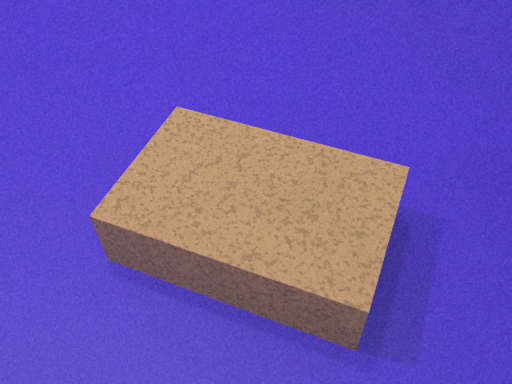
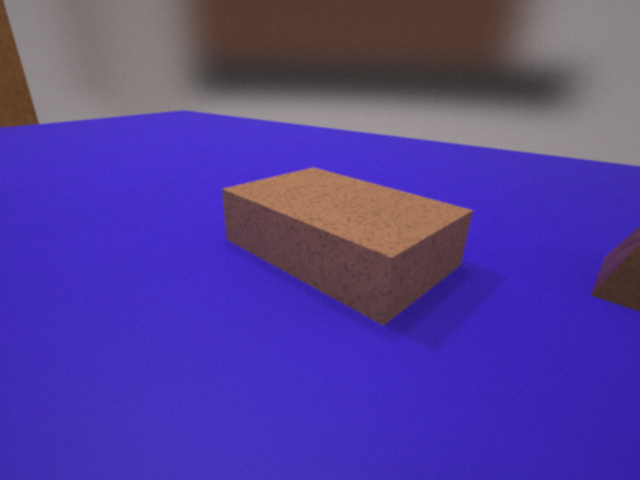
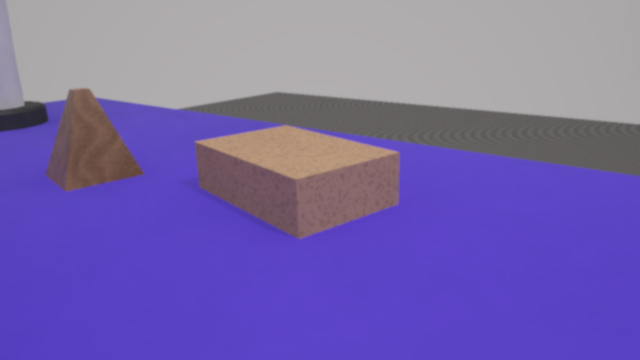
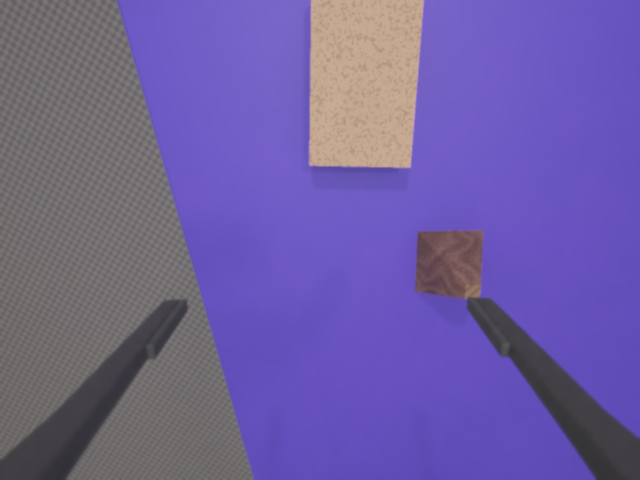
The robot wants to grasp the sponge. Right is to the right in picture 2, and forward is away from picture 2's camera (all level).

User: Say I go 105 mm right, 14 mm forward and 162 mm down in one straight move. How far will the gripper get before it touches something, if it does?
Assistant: All the way
